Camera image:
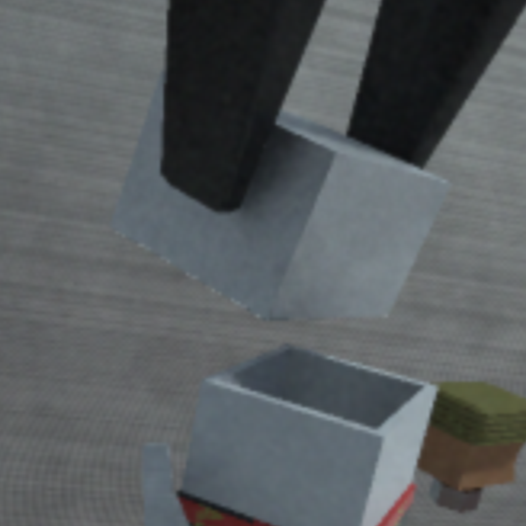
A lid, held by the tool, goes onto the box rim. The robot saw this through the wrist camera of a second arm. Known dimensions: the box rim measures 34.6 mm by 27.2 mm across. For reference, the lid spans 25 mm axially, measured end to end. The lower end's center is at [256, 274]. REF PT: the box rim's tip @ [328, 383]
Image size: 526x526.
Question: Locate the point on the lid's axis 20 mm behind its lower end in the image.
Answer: [302, 160]

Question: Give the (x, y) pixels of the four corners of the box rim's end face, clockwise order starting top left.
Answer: [201, 379], [287, 343], [437, 386], [384, 437]

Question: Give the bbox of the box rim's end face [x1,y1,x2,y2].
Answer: [201, 343, 437, 437]

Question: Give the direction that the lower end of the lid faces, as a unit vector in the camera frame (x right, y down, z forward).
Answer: [-0.35, 0.85, 0.39]

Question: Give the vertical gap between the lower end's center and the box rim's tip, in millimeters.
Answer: 11.4 mm

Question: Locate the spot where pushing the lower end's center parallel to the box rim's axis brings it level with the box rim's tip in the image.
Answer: [243, 339]

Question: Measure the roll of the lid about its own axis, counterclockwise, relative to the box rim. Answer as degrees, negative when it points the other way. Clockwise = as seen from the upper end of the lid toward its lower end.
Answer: -12

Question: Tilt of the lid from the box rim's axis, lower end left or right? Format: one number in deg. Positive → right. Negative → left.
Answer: -11

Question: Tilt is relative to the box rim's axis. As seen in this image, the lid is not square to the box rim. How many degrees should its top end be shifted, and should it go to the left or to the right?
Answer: 11 degrees, to the left

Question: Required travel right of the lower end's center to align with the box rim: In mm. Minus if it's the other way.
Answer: +15.1

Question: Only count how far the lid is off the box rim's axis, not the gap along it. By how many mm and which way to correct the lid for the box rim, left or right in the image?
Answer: 15.1 mm right

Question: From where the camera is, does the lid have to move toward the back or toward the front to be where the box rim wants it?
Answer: front

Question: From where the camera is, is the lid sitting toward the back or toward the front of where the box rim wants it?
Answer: back

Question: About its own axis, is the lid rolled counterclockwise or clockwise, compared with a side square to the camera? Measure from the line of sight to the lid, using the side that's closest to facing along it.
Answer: Clockwise

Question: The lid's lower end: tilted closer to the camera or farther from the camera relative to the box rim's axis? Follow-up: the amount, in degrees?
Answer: Farther, 3°

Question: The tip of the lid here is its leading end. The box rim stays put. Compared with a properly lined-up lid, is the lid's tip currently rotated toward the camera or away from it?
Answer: The tip is rotated 3° away from the camera.
